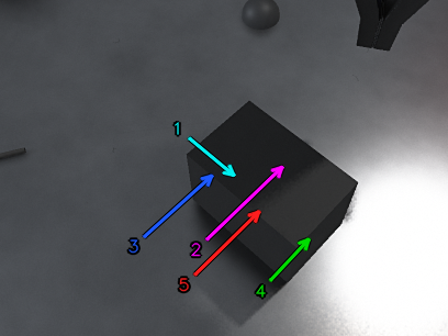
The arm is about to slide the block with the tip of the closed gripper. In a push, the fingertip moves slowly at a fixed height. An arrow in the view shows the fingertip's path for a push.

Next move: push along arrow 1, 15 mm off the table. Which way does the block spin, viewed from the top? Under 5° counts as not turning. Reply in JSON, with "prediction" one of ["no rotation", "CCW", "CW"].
{"prediction": "no rotation"}
